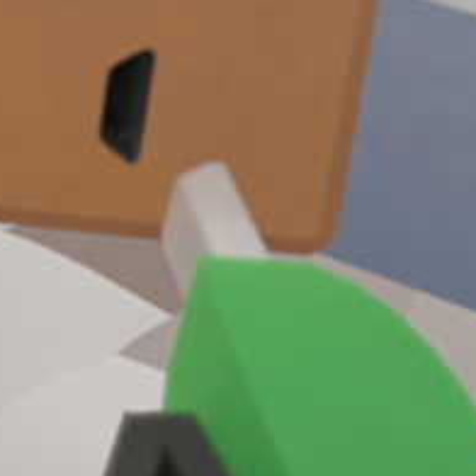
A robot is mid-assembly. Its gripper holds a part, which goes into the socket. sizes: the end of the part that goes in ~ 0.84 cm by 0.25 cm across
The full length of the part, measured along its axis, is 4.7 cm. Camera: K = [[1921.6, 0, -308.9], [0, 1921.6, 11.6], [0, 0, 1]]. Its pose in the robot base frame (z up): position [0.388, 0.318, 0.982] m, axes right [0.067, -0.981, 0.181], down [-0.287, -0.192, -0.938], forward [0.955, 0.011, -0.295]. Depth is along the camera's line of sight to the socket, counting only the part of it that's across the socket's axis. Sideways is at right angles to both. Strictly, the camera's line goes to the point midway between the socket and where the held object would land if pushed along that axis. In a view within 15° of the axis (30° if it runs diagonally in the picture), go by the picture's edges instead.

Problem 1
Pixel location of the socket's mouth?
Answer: [125, 105]
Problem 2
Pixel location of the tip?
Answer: [185, 205]
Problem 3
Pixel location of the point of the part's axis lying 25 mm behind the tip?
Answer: [299, 464]
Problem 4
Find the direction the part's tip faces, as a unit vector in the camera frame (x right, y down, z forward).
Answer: [-0.02, -0.46, 0.89]
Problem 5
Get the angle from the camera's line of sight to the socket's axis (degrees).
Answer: 19 degrees
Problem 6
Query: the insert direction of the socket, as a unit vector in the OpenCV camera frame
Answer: [0.06, -0.23, 0.97]
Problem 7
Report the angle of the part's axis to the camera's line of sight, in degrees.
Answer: 36 degrees
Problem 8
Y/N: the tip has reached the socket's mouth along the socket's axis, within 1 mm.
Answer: no
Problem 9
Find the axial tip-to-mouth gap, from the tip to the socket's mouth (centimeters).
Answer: 2.35 cm
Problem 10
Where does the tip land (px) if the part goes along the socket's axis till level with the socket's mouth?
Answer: [125, 105]
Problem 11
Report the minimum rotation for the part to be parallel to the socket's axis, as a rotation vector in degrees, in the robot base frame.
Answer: [0, 13, -7]
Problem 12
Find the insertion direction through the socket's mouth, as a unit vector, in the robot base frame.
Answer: [1.00, 0.00, -0.06]
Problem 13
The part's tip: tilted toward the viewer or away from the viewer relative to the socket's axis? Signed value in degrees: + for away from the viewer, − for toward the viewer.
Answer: -14
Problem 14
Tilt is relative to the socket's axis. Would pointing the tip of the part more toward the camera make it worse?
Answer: Yes
